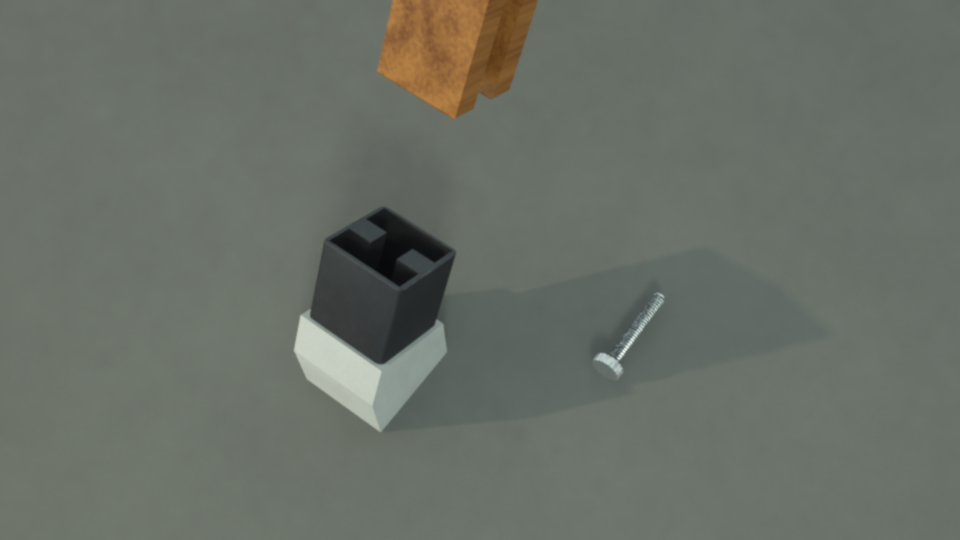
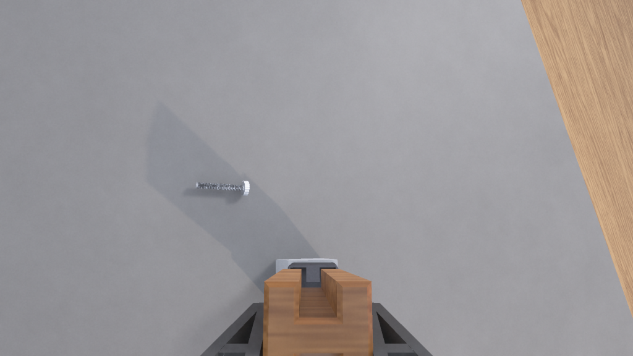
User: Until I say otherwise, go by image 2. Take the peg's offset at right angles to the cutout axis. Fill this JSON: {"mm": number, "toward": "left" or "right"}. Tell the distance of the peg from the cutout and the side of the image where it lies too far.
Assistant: {"mm": 0.8, "toward": "left"}
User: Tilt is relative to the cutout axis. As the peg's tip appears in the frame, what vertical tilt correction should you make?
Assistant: Tip tilted up
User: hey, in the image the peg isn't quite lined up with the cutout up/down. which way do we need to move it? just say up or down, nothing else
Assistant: down
